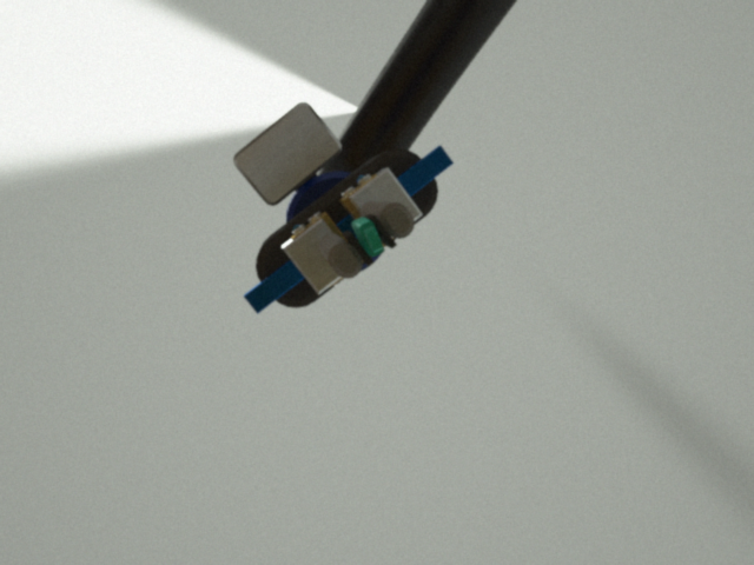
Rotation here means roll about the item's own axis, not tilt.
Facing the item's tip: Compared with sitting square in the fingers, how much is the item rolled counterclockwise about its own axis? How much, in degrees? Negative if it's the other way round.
-14
